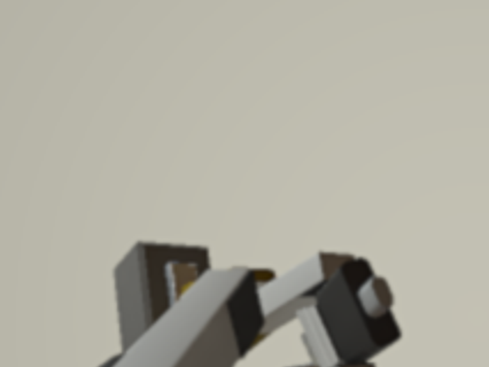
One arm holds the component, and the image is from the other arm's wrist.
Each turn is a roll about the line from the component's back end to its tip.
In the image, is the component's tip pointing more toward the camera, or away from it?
Toward
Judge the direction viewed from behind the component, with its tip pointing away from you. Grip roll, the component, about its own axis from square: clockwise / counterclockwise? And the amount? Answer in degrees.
Clockwise, 14 degrees
